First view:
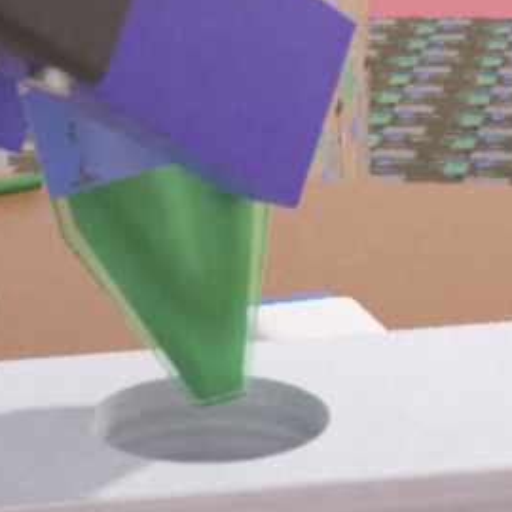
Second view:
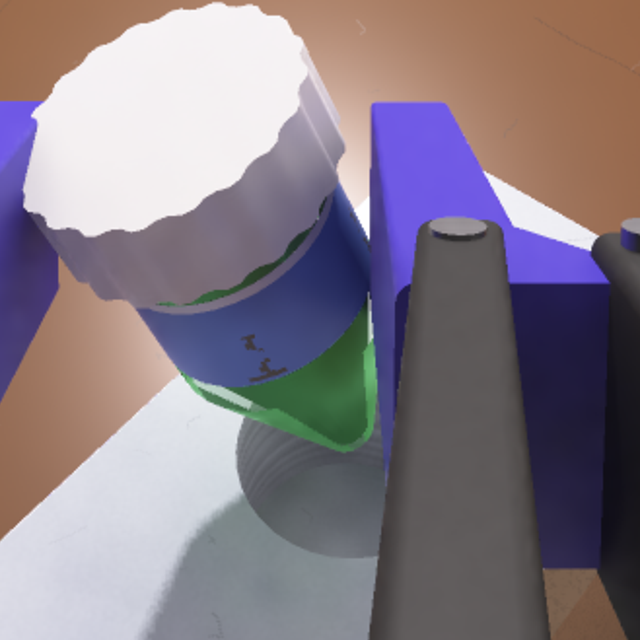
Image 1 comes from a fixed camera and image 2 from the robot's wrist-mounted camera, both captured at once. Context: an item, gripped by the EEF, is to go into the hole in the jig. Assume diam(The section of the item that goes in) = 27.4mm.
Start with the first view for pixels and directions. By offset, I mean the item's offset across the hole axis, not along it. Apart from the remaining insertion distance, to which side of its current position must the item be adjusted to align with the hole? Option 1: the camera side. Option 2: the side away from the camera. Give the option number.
1

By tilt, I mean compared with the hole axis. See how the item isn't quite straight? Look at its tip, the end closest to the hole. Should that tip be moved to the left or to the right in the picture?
Left

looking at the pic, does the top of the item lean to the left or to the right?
left

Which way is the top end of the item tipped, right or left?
It's tipped left.

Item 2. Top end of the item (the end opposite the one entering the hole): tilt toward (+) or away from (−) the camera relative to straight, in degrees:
-15°

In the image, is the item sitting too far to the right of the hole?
Yes
